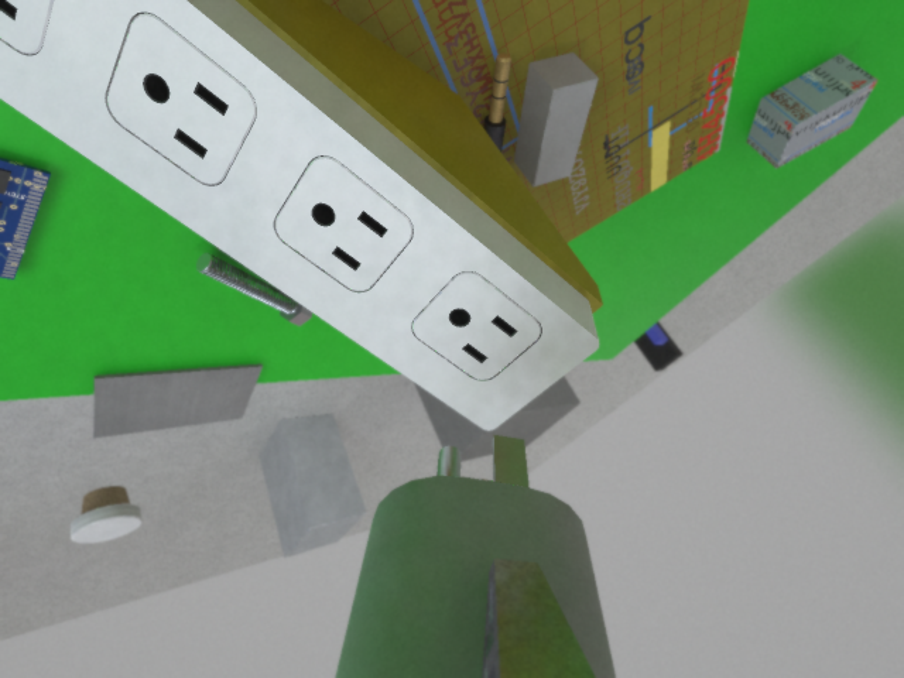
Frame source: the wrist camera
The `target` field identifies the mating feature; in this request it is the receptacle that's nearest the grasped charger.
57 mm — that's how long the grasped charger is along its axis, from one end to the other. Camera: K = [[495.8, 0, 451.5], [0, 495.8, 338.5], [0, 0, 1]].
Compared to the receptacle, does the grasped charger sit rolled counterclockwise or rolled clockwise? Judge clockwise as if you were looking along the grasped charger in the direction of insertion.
Counterclockwise

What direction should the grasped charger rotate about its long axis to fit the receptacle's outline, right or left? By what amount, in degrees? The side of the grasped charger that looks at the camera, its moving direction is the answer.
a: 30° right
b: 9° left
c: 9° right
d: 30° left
a

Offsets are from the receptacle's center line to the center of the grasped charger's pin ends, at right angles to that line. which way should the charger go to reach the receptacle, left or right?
left

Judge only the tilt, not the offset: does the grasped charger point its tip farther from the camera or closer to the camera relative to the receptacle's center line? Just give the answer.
Farther

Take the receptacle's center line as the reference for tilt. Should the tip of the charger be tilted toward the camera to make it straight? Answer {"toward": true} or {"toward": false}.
{"toward": true}

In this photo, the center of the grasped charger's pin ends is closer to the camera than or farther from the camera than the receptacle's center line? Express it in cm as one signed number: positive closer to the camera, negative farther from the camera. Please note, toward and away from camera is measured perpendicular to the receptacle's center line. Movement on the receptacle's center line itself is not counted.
-0.26

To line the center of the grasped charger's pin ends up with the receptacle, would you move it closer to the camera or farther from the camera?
Closer

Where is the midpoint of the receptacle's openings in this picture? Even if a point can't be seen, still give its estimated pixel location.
[475, 330]

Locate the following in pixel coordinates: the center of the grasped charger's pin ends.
[477, 457]

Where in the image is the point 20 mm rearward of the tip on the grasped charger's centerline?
[476, 537]

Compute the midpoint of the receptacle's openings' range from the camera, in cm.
14.0 cm

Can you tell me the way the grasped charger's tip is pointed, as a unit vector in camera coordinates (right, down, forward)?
[0.06, -0.50, 0.86]

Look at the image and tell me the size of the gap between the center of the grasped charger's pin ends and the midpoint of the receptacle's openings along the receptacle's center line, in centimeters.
4.48

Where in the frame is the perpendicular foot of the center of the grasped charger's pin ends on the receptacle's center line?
[460, 446]

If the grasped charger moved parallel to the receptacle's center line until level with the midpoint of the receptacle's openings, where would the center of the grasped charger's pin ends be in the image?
[488, 339]
